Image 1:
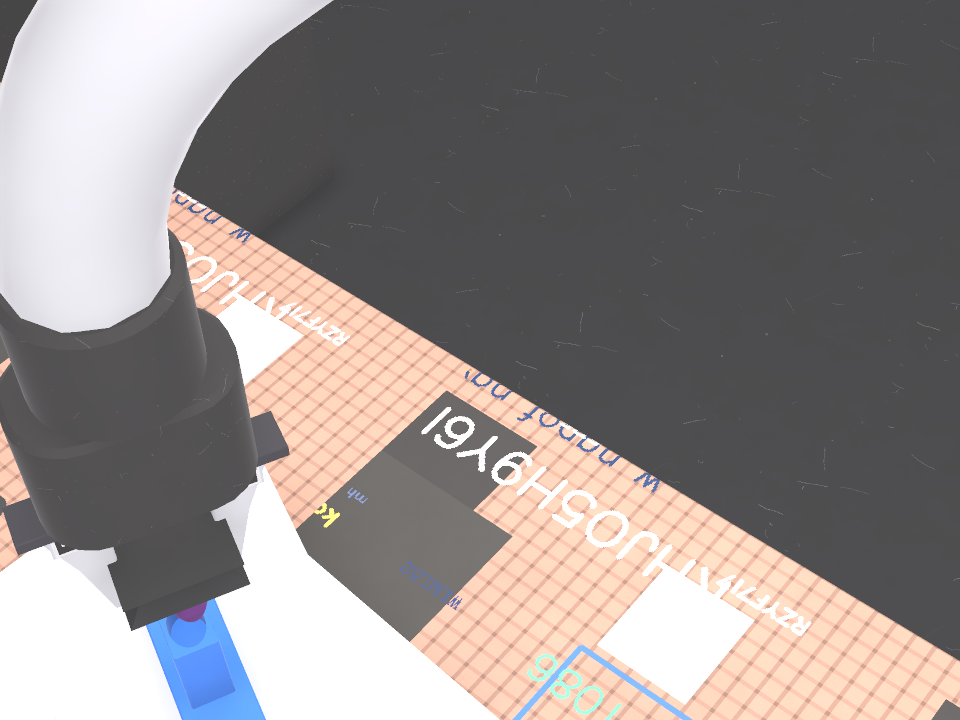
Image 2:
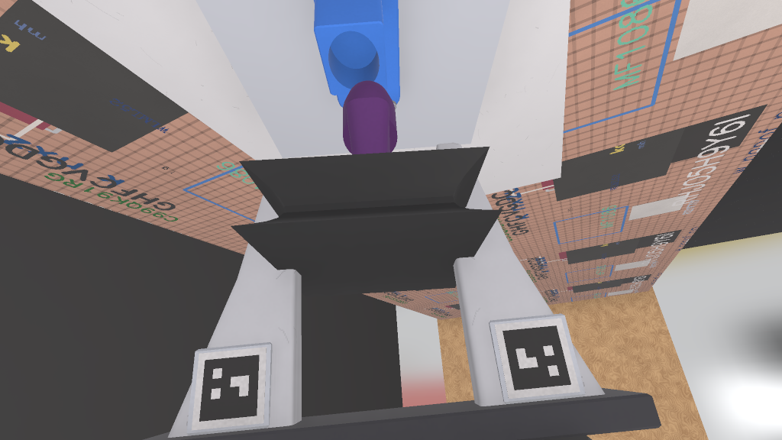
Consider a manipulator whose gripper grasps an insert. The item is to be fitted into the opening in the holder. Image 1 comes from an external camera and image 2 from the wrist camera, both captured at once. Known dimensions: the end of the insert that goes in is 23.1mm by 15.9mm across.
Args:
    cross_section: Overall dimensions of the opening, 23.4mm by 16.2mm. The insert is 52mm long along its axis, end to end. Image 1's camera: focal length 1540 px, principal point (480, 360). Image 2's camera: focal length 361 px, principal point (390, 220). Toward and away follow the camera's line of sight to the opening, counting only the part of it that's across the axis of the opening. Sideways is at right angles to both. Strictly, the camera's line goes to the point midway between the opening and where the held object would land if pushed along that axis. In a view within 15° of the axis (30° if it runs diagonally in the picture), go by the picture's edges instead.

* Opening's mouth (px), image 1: (186, 624)
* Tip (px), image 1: (189, 603)
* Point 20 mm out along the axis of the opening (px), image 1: (176, 598)
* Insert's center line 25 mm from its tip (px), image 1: (176, 569)
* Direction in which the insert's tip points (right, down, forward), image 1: [0.05, 0.66, 0.75]
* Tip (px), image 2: (368, 104)
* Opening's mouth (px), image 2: (354, 63)
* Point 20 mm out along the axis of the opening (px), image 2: (355, 112)
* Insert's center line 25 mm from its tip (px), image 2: (371, 174)
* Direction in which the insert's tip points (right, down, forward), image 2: [-0.06, -0.91, 0.41]
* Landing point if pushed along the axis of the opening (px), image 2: (367, 66)
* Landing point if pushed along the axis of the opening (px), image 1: (196, 623)

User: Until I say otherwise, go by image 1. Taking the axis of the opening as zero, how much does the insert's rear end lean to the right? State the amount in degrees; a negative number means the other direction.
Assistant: 0

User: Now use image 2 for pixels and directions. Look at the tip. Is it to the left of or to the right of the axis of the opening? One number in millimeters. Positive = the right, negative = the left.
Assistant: 4.1

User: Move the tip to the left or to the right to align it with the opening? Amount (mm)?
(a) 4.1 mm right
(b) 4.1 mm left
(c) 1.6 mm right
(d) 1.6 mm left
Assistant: b

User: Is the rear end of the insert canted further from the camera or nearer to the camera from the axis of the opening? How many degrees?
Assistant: 0°
